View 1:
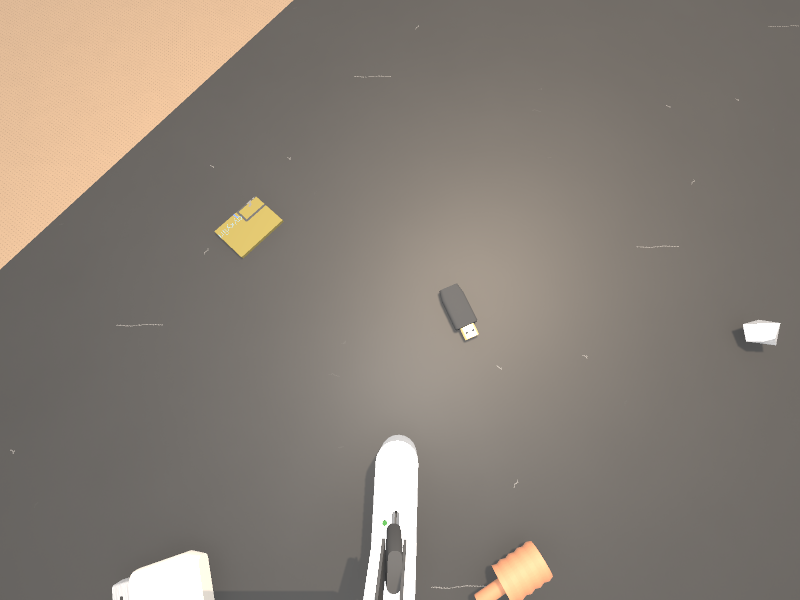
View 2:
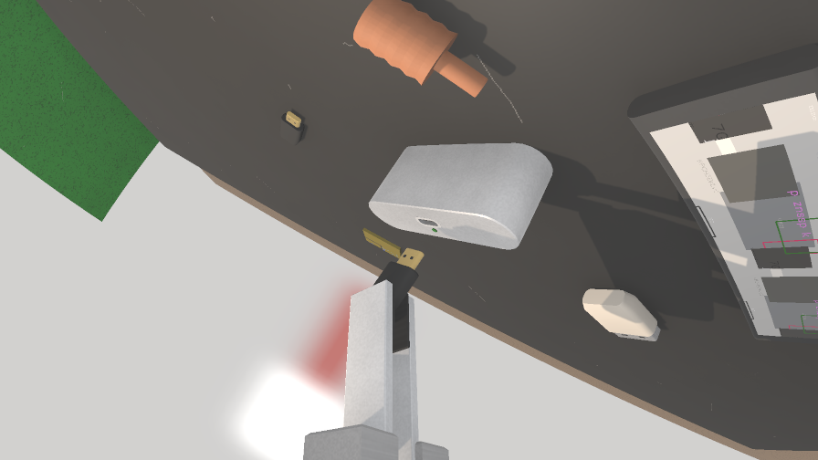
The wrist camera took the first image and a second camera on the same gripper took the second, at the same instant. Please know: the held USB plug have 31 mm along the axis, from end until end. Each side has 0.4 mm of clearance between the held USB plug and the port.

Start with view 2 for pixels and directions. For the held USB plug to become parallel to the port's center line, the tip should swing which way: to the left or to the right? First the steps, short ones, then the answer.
Tip at (415, 251)
10 mm back along its center line: (399, 275)
If it were straight, that would be at (400, 276)
The difference has a component of 1.6 px to the left
At about 3.05 px/mm, that's 1.6 / 3.05 = 0.5 mm
Its rear end leans asin(0.5 / 10) = 3° that way, so its tip points to the right
So: Left
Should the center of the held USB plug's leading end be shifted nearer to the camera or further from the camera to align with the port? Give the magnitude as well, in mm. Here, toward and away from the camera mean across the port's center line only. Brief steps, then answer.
View 2: tip at (415, 251), port at (428, 222)
View 1: tip at (392, 536), port at (395, 523)
Let g be the gap along the axis, d the offset away from view 2's camera, and s the offset to the right in view 2
s ≈ 1.4 mm
In view 2 it looks 10.3 mm out along the axis: 0.94 g + 0.34 d = 10.3
In view 1 it looks 4.6 mm out along the axis: 0.28 g - 0.7 d + 0.66 s = 4.6
Solving: g = 11.2 mm, d = -0.8 mm
So: Further, 0.8 mm
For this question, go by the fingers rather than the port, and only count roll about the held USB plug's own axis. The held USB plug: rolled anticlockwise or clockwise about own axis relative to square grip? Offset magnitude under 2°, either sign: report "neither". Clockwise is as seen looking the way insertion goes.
neither
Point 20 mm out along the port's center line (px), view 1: (393, 541)
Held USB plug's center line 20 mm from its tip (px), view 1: (393, 557)
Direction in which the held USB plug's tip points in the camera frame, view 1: [-0.06, 0.28, 0.96]
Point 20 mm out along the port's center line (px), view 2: (398, 271)
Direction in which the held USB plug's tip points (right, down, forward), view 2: [0.54, -0.78, 0.32]
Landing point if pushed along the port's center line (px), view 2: (431, 223)
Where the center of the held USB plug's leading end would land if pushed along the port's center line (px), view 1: (393, 527)
